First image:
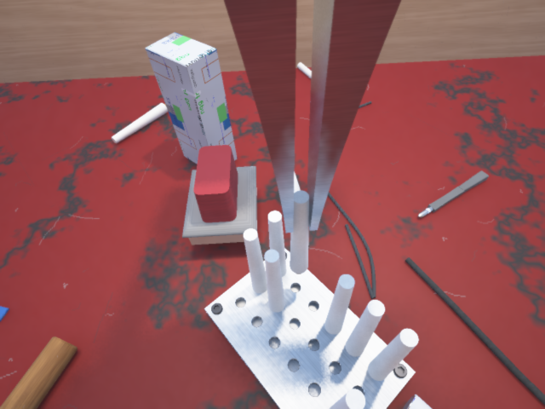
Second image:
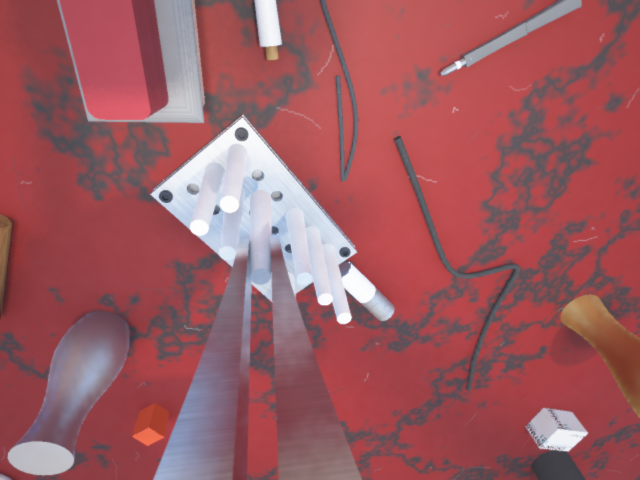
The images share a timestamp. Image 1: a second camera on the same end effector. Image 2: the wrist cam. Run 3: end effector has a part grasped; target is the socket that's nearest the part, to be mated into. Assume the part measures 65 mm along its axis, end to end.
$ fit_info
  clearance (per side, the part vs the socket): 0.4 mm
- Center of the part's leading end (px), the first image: [298, 270]
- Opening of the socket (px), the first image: [295, 287]
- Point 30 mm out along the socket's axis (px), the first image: [296, 264]
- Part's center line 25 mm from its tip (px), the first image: [299, 247]
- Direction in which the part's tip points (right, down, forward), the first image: [0.05, 0.61, 0.79]
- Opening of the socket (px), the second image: [257, 175]
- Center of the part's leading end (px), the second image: [260, 194]
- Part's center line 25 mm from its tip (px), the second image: [260, 219]
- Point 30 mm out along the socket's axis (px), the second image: [257, 200]
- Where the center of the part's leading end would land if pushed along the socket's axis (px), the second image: [260, 176]
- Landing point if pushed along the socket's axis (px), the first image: [298, 287]
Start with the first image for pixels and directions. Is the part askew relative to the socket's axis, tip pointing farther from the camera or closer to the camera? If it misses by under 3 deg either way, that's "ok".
ok
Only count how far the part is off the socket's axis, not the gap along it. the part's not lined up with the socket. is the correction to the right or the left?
to the left
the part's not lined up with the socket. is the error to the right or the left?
to the right
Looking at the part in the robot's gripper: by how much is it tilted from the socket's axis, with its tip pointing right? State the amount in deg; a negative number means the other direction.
0
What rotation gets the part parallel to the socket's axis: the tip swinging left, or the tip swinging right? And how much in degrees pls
0 deg
